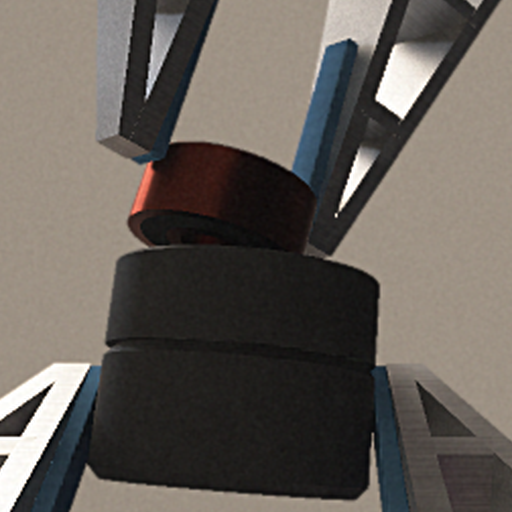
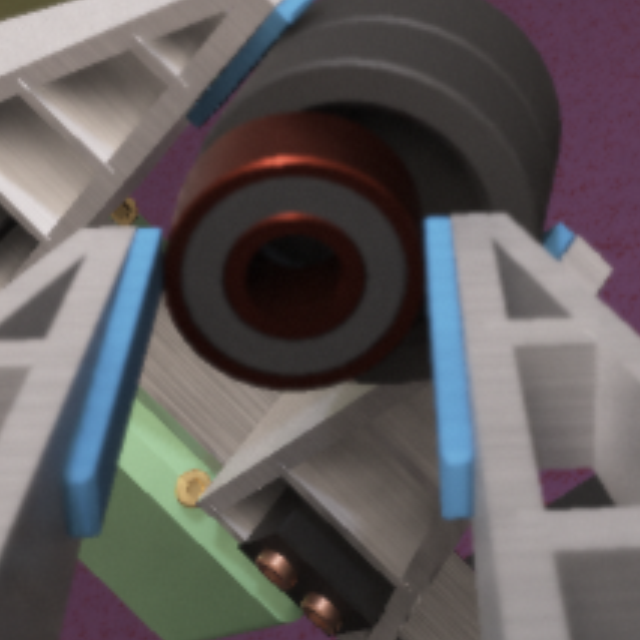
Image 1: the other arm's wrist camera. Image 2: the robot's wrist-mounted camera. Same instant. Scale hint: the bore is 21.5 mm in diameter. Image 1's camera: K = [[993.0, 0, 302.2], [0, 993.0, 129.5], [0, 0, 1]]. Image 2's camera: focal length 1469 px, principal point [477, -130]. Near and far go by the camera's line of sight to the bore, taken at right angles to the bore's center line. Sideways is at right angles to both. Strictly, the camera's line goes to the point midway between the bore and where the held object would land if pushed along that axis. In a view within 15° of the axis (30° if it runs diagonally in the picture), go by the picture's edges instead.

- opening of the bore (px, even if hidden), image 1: [248, 273]
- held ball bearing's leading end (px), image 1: [213, 248]
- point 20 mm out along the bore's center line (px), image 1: [264, 115]
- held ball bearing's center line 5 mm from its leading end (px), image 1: [225, 209]
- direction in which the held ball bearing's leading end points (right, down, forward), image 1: [-0.24, 0.87, -0.43]
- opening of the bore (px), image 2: [359, 228]
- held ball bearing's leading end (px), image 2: [300, 225]
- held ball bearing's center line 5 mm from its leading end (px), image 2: [297, 255]
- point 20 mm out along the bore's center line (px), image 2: [300, 359]
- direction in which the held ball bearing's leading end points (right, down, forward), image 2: [-0.07, -0.26, 0.96]
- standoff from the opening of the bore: 2.3 mm
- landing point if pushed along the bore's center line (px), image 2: [306, 212]
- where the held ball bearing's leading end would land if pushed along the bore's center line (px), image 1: [211, 267]
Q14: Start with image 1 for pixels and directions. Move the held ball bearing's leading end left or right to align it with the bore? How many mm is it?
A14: 4.5 mm right
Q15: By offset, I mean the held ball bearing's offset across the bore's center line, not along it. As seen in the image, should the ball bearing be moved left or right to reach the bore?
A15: Right
